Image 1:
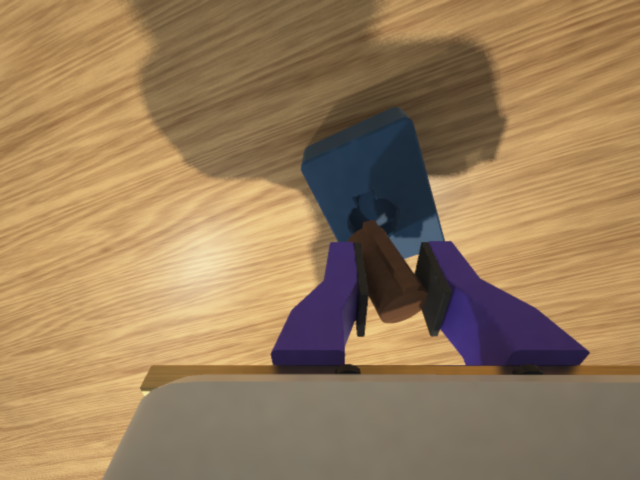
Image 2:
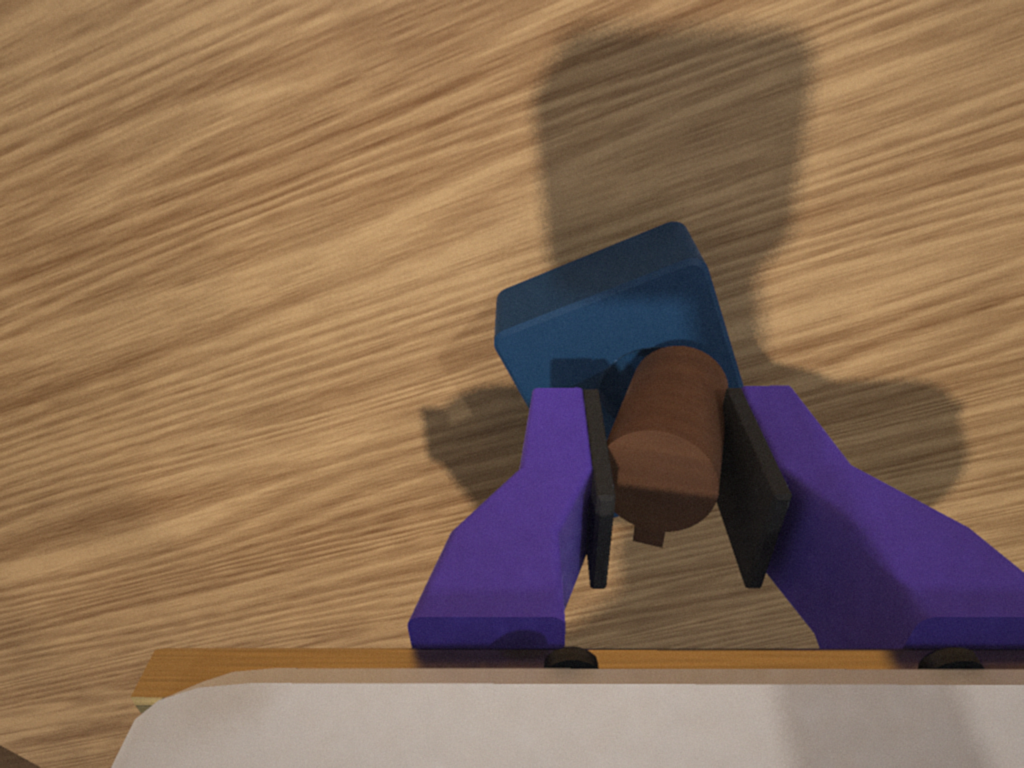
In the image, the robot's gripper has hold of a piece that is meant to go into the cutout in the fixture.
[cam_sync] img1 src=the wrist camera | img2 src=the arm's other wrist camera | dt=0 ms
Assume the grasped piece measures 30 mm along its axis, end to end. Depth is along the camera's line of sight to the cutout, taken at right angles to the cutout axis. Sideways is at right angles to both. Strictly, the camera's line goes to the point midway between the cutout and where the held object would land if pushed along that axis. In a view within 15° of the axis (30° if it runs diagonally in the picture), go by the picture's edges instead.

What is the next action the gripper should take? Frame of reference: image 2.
Tilt the piece's tail end 14 deg to the right and 16 deg further from the camera, pivoting on its tip. Twist it 23 deg anticlockwise, as seen from its tail end. Shift the piece 5 mm to the left and 4 mm further from the camera. Then guide it straight in.
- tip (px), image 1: (365, 242)
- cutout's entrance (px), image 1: (373, 220)
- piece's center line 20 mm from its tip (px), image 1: (390, 283)
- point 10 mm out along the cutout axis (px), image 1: (377, 235)
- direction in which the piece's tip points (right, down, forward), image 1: [-0.30, -0.67, 0.68]
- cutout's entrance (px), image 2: (649, 391)
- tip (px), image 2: (679, 389)
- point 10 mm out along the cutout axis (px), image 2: (658, 425)
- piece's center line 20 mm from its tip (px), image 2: (664, 446)
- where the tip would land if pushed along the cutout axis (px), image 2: (671, 367)
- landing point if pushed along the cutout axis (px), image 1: (363, 233)
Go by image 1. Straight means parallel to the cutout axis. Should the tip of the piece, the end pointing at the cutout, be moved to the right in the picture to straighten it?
Yes
